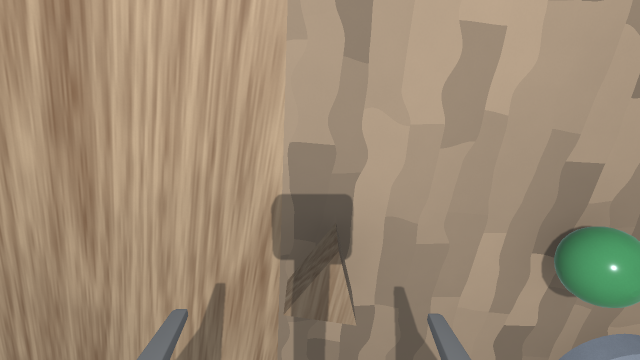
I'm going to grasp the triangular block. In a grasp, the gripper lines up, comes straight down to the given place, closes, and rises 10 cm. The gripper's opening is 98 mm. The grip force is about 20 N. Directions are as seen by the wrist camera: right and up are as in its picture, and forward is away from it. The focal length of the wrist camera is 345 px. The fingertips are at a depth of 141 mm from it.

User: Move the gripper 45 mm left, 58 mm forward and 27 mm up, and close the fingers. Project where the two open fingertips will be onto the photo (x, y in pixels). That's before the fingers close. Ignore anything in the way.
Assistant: (148, 227) and (319, 231)

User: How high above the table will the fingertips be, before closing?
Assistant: 12 mm

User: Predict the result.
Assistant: The fingers miss it, and close on air.
